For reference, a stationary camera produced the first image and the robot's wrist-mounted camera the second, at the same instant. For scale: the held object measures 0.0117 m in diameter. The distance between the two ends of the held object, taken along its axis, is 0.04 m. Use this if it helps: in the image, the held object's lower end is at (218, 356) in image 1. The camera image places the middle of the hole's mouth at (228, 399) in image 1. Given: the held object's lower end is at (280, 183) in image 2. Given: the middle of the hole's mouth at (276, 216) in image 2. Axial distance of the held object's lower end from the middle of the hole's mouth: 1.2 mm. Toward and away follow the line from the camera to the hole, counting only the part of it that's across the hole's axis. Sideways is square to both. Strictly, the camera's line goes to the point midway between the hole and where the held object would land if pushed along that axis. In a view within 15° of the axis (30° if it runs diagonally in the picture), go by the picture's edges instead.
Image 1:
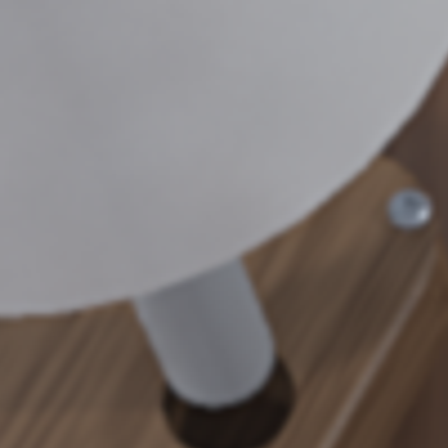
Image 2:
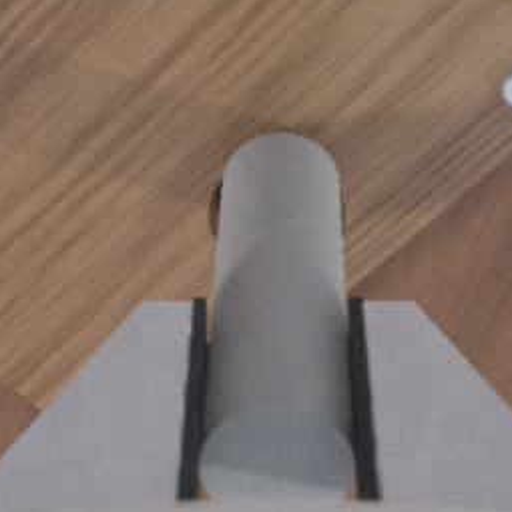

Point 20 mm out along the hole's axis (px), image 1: (190, 306)
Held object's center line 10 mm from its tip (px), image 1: (199, 309)
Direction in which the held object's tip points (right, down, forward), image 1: [0.04, 0.39, 0.92]
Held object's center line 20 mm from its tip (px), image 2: (279, 304)
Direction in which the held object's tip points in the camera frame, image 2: [0.01, -0.41, 0.91]
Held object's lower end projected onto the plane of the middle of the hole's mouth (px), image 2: (280, 177)
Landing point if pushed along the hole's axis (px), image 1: (221, 361)

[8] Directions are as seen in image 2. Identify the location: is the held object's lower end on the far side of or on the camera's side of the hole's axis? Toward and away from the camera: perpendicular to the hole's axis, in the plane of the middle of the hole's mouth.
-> Camera's side
